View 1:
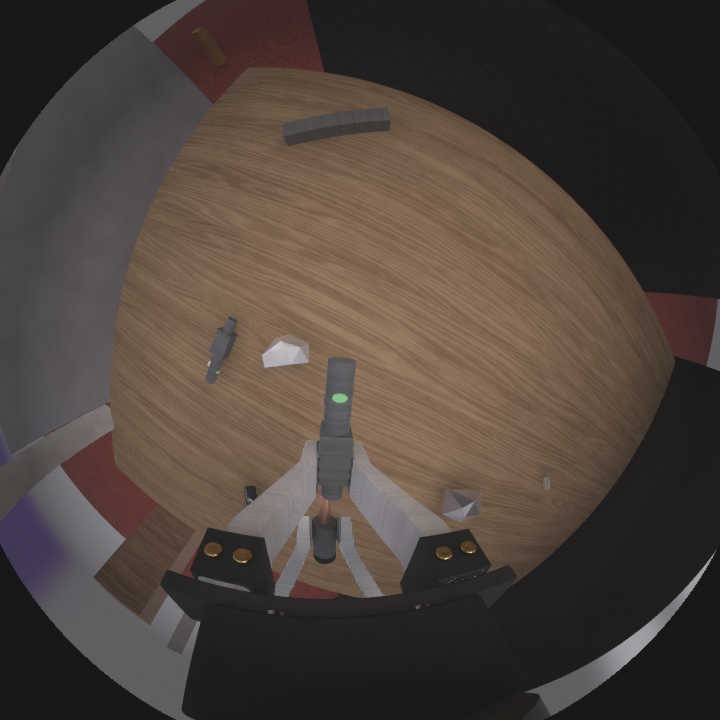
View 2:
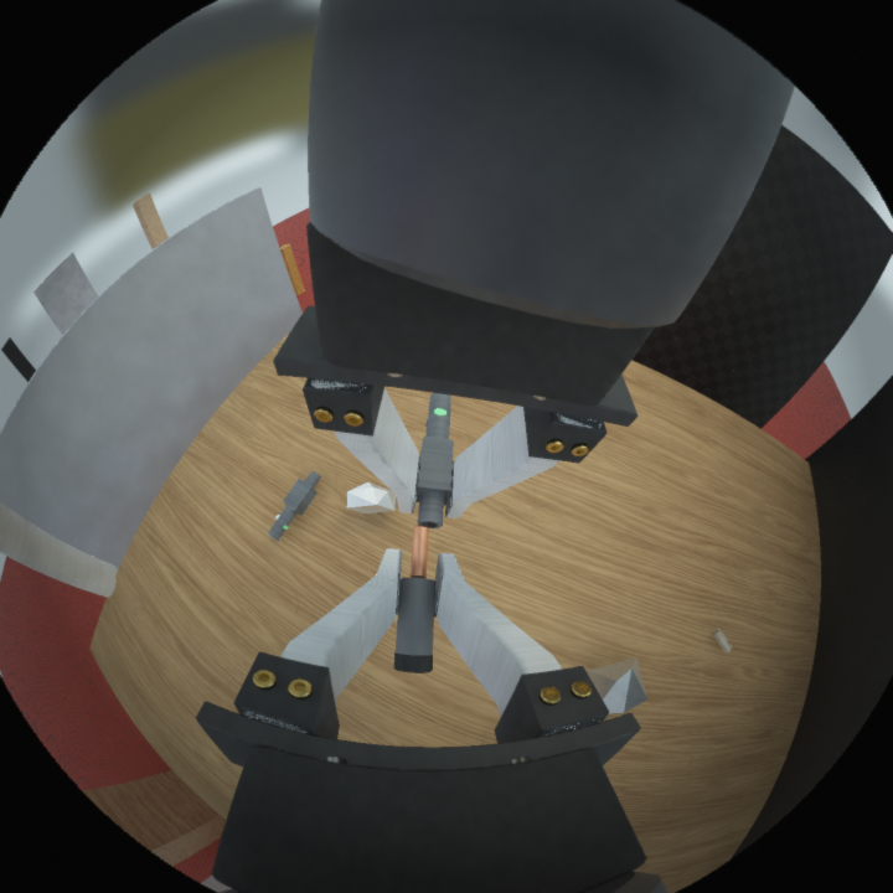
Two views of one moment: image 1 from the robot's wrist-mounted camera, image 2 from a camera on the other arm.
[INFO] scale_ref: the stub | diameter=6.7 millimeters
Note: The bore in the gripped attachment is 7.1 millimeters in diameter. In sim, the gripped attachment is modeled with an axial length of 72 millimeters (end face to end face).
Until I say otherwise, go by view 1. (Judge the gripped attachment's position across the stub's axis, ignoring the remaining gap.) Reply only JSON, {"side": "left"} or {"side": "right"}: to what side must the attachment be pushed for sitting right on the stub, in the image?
{"side": "left"}
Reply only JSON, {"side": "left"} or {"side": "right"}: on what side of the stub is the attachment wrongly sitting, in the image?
{"side": "right"}
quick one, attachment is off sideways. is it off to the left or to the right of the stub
to the right
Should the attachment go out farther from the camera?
Yes
